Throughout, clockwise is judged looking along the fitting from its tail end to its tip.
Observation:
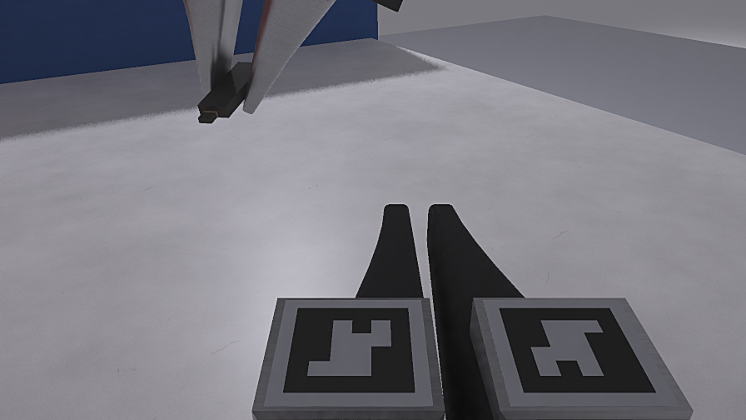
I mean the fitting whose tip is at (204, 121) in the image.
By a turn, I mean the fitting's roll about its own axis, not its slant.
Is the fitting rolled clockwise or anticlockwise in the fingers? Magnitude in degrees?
Clockwise, 26°

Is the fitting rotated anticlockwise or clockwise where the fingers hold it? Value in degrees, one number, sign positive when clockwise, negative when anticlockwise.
26
